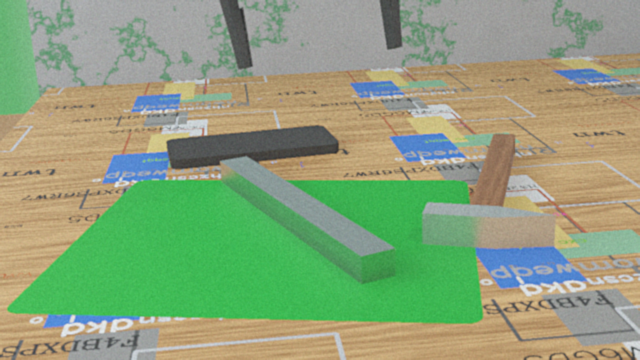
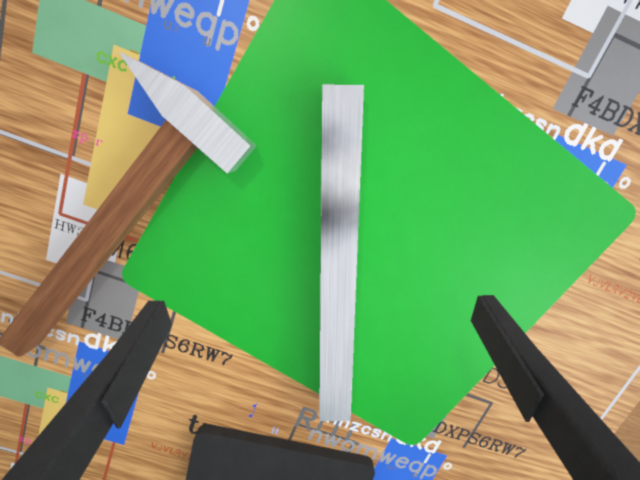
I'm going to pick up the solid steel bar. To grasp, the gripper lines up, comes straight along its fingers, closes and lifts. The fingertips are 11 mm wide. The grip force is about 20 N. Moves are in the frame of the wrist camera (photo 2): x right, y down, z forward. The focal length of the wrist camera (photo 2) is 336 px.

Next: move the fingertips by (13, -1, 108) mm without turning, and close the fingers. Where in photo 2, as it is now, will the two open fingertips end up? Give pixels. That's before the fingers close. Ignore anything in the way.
(263, 275) and (417, 273)

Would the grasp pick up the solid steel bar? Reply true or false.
true
